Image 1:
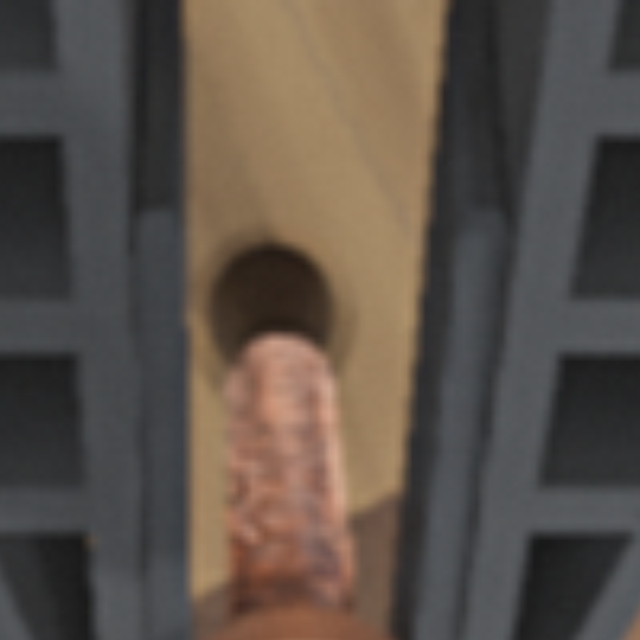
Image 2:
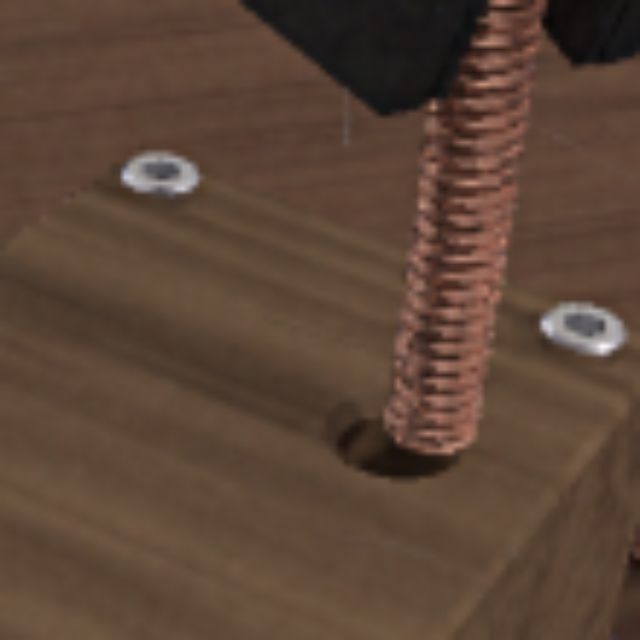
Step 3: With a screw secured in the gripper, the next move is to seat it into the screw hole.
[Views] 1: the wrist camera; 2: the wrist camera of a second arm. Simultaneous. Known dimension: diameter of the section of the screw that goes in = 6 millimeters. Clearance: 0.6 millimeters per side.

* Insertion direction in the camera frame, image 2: [-0.07, 0.84, 0.54]
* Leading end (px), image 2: (430, 429)
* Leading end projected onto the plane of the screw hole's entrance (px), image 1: (278, 378)
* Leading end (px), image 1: (279, 393)

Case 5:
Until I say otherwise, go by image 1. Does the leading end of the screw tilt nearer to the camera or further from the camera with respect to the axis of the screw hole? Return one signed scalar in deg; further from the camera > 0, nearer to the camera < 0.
-0.3
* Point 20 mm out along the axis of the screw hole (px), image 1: (280, 465)
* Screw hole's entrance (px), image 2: (394, 435)
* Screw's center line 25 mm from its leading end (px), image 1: (289, 594)
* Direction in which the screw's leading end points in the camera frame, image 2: [-0.07, 0.84, 0.54]
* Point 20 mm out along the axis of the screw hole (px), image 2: (432, 167)
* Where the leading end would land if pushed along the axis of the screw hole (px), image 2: (425, 457)

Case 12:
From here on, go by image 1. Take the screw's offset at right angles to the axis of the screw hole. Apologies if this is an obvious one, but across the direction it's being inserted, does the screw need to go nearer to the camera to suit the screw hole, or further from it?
nearer

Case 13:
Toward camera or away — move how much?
3 mm toward the camera.
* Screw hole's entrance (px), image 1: (271, 321)
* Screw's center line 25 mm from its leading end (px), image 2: (482, 80)

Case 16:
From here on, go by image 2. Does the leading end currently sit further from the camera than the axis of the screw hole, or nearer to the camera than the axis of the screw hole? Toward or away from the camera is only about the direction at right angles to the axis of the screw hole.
Nearer

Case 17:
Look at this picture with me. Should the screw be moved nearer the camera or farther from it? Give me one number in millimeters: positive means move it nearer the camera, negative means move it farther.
-2 mm
